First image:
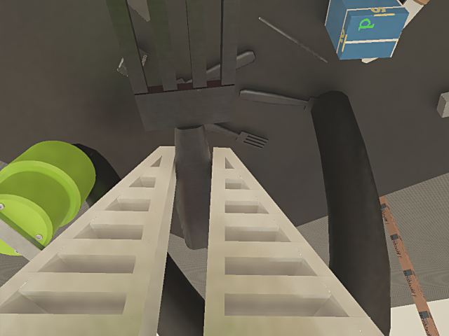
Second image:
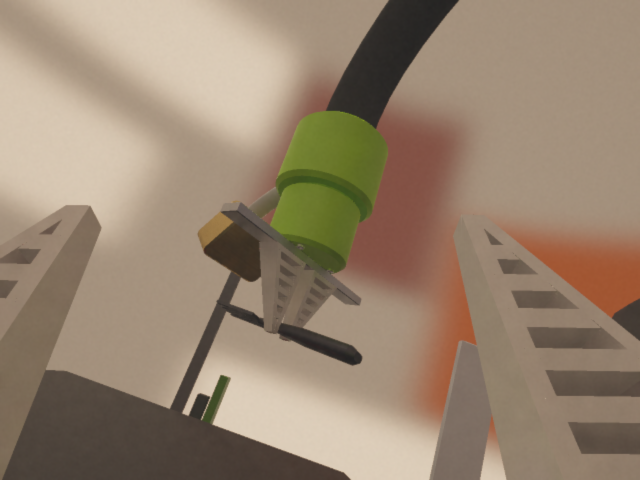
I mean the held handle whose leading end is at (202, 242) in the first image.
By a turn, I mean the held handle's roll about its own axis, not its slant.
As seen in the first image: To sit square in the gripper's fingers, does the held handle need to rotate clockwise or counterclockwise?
clockwise

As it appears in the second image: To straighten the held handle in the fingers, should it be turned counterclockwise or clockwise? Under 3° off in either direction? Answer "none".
counterclockwise
